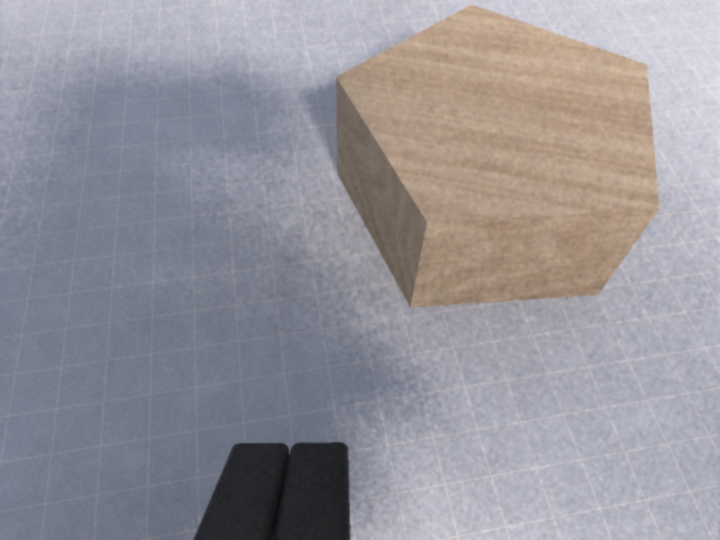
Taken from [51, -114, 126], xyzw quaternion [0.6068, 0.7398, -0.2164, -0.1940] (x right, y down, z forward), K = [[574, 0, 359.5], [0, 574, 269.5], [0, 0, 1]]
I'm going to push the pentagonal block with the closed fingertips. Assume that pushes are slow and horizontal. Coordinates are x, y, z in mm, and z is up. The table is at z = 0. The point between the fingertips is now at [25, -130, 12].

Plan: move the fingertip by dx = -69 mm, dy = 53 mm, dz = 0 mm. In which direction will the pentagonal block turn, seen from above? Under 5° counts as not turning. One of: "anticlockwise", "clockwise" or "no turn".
anticlockwise
